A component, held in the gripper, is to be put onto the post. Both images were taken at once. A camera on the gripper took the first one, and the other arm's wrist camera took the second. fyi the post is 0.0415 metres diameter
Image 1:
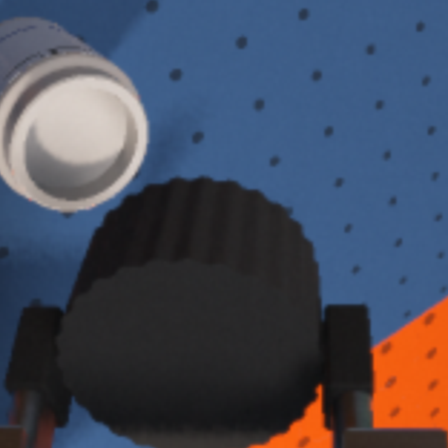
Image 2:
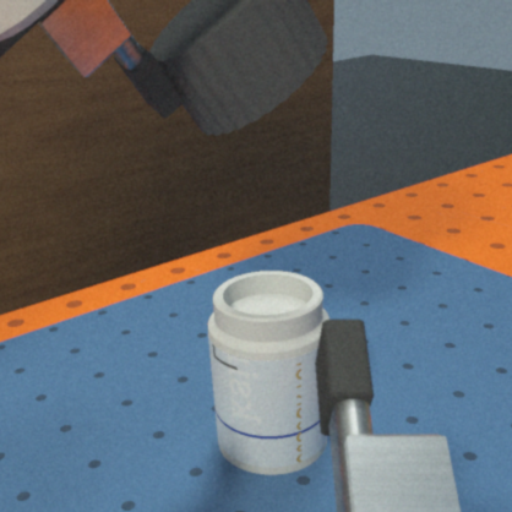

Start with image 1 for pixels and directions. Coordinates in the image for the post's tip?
[82, 145]
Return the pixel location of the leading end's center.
[201, 279]
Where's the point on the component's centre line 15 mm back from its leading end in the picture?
[194, 327]
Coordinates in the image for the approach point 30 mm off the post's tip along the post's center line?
[121, 188]
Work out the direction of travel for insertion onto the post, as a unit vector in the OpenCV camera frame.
[-0.54, -0.58, 0.61]
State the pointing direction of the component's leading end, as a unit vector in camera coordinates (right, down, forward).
[0.00, -0.68, 0.73]
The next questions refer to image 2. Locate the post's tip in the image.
[267, 293]
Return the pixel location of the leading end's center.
[260, 82]
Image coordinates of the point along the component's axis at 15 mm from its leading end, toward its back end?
[234, 40]
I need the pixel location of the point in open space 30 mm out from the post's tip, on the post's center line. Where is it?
[265, 216]
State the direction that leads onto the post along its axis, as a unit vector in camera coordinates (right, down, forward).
[0.06, 0.84, 0.54]
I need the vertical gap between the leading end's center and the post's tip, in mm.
73.8
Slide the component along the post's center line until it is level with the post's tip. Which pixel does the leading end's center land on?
[267, 294]
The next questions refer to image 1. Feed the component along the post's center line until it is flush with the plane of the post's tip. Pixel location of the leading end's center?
[81, 147]
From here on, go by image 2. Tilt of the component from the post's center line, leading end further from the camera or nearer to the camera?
further
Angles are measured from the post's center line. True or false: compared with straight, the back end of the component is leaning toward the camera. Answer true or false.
true
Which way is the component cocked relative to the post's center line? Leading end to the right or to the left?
right
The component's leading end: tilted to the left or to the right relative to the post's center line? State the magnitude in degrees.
30° right
